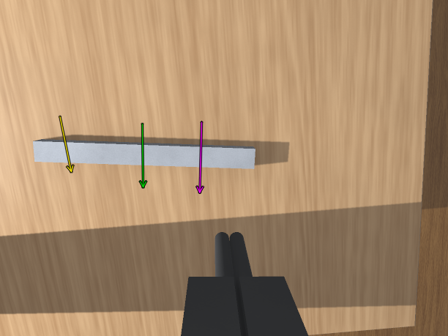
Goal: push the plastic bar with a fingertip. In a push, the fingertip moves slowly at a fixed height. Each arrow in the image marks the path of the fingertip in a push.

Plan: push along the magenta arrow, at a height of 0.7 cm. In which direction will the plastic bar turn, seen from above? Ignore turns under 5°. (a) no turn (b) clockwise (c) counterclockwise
b
